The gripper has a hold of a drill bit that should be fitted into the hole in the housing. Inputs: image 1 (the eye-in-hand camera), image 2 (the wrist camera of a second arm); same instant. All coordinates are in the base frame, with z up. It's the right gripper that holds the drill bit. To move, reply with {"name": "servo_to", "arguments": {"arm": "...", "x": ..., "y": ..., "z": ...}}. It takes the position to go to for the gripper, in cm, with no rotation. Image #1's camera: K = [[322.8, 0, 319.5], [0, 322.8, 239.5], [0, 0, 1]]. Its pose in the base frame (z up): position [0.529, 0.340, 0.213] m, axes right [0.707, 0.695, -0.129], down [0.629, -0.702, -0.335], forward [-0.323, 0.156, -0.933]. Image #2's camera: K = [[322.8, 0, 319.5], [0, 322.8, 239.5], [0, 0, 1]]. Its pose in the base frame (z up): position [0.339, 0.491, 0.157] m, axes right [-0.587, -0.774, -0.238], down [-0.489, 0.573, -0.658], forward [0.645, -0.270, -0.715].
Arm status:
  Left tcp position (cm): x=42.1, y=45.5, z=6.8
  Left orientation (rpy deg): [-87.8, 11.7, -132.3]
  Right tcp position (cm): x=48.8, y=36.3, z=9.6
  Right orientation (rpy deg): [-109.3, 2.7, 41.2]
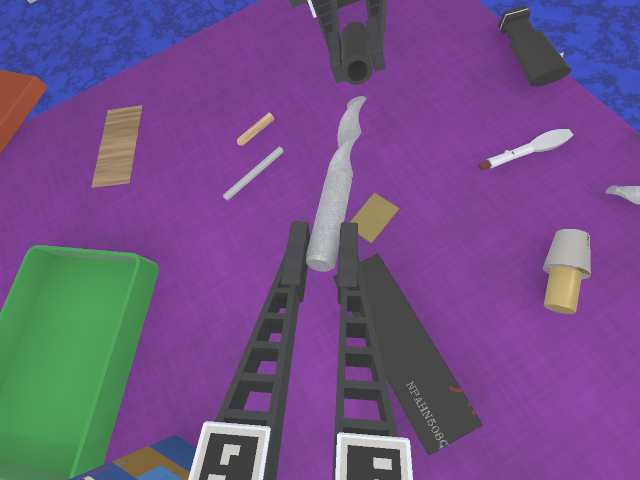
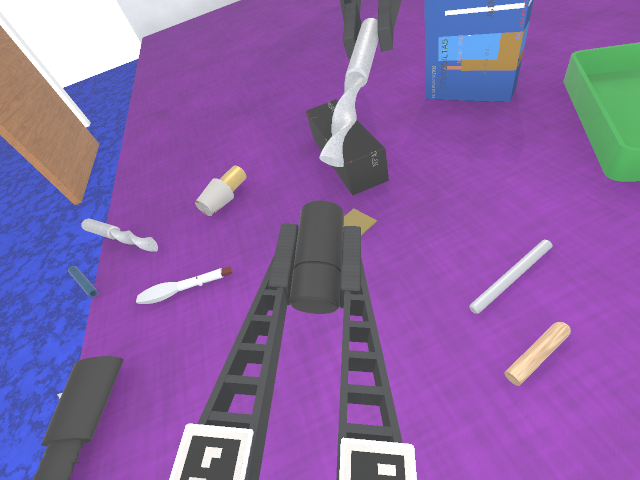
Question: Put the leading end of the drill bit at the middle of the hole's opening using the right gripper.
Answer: {"name": "servo_to", "arguments": {"arm": "right", "x": 47.1, "y": 38.3, "z": 9.1}}
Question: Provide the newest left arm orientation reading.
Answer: [-87.8, 11.7, -132.3]
